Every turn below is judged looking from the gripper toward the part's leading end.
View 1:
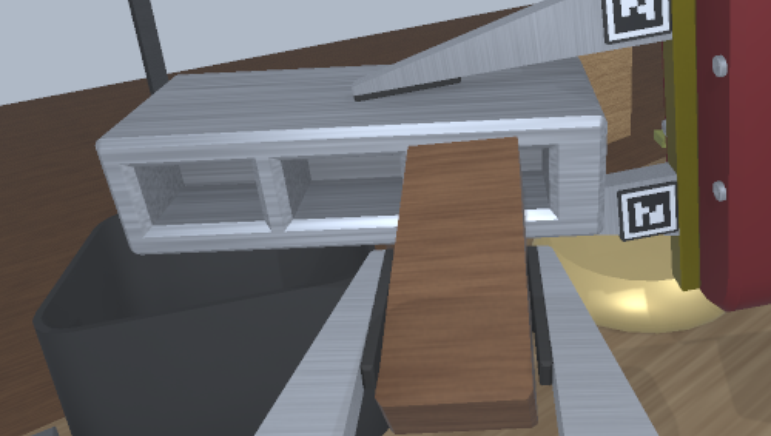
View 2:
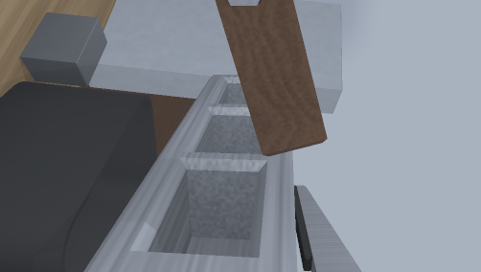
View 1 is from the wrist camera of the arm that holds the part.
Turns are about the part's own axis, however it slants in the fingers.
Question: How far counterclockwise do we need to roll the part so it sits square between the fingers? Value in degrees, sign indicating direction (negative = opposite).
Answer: -5
